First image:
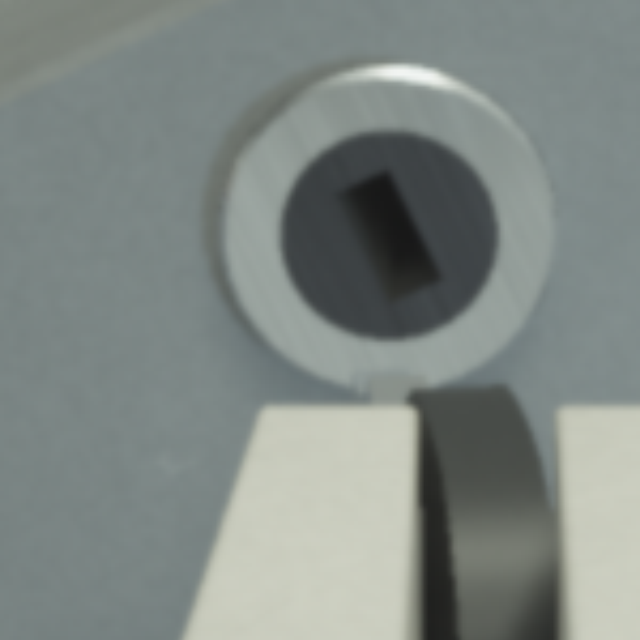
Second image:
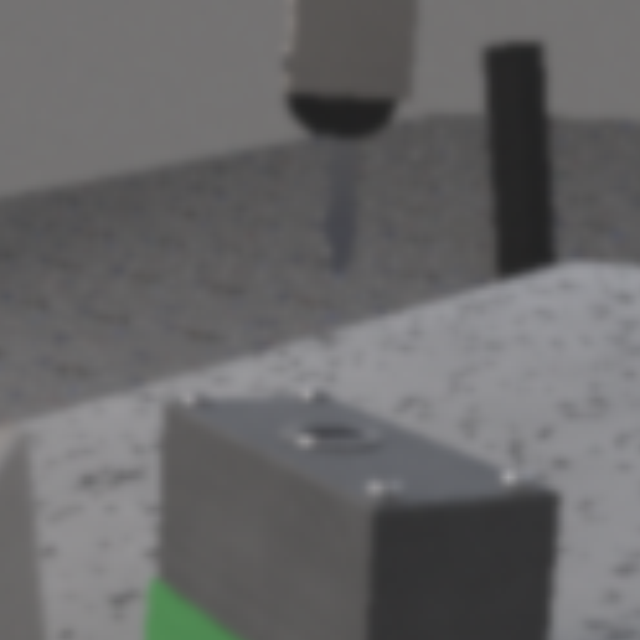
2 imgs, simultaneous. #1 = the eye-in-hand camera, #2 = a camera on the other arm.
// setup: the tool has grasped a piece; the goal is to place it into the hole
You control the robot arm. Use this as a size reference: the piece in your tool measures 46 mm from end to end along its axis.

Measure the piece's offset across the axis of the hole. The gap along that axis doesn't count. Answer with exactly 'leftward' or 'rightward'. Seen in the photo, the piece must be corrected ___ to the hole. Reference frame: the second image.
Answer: rightward
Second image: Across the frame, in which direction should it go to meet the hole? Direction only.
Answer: right
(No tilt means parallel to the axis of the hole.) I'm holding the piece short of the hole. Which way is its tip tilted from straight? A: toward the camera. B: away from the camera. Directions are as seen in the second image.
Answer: A
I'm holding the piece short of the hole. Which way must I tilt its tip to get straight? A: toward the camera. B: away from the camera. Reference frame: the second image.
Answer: B
